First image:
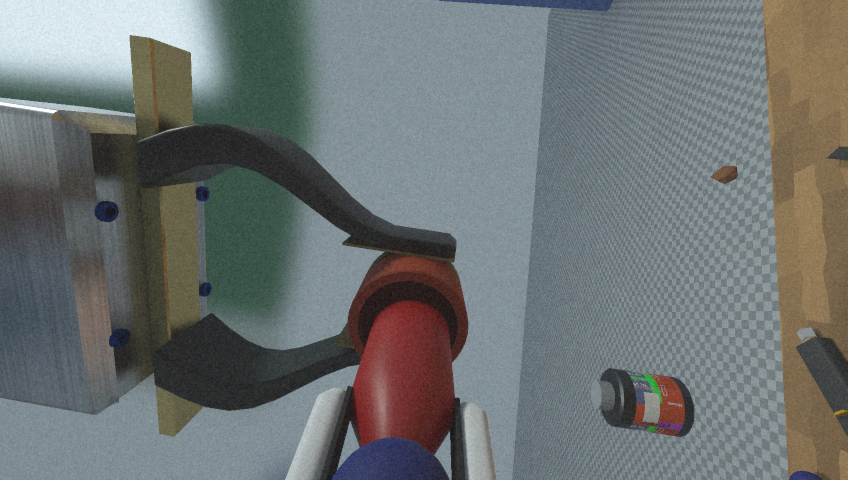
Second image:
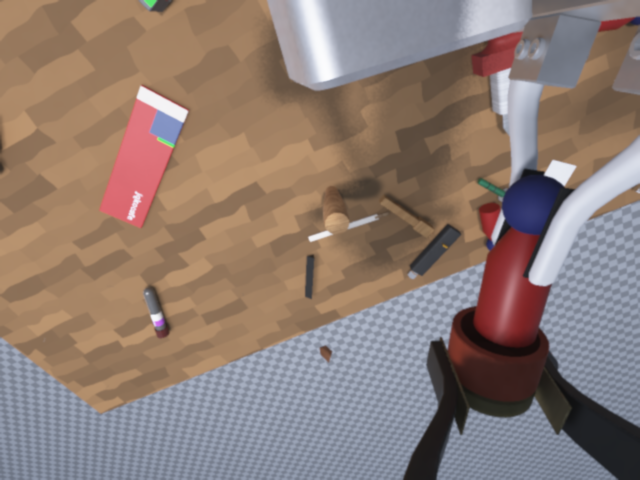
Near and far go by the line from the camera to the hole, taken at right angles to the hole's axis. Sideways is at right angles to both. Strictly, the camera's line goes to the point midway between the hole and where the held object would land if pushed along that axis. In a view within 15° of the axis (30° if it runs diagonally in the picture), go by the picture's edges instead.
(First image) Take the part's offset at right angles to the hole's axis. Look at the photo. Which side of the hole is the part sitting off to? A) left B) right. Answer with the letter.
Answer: B

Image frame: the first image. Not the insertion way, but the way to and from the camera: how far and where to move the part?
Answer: 1.8 mm closer to the camera
